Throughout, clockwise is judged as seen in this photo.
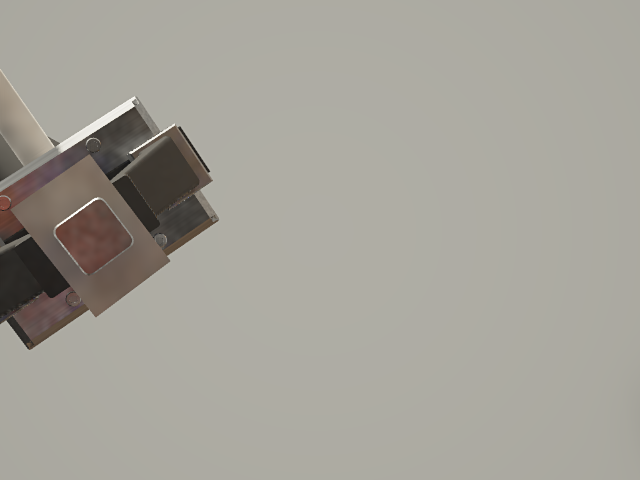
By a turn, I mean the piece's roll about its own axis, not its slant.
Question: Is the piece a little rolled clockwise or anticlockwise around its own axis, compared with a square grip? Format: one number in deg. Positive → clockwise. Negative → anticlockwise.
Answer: -2
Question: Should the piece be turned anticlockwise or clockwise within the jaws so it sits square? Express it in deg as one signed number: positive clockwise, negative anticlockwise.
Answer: 2
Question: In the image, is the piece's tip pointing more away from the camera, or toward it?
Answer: toward
